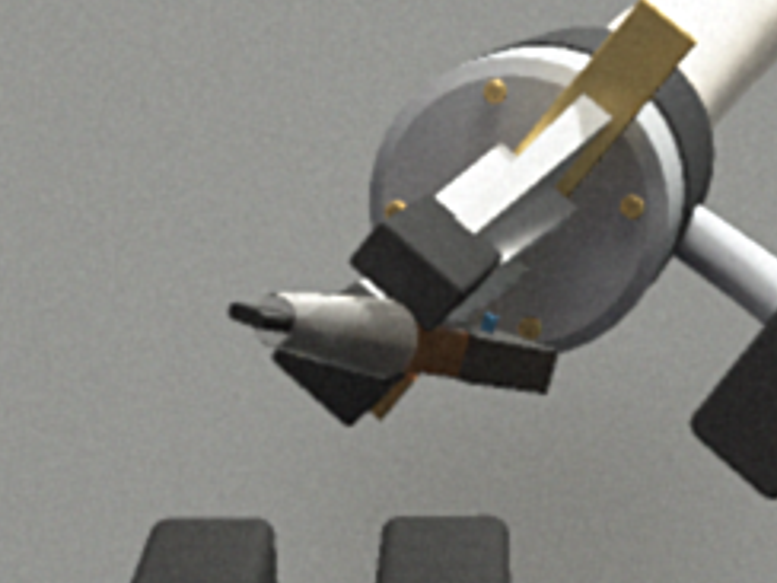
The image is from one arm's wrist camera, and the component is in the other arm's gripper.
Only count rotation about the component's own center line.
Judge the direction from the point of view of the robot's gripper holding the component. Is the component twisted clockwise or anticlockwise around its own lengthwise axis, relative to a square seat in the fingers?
Clockwise
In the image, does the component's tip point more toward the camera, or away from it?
Toward
